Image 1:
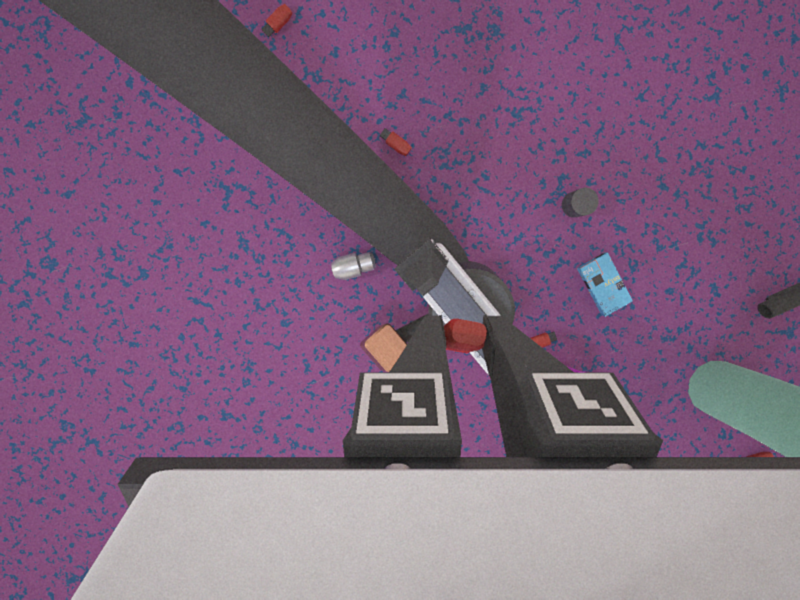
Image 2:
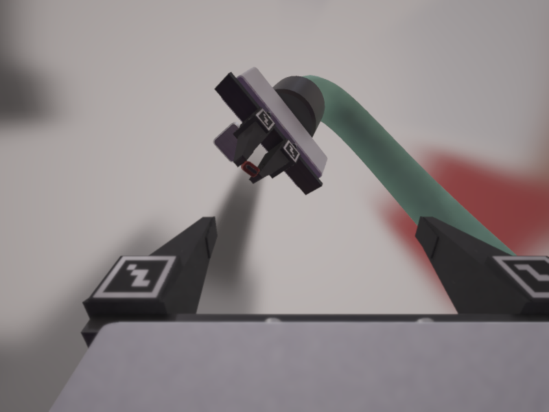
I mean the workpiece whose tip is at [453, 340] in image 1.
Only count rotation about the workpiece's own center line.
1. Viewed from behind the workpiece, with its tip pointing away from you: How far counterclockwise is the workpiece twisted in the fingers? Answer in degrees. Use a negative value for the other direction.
-10.5
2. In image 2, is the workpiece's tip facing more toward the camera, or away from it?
Toward
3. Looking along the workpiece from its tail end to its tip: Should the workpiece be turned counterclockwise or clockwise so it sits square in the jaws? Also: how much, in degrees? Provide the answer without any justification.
Counterclockwise, 10.5°
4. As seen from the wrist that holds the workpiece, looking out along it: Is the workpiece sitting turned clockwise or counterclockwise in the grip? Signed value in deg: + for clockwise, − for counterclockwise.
10.5
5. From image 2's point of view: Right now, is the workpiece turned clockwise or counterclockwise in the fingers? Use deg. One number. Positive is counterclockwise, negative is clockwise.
10.5
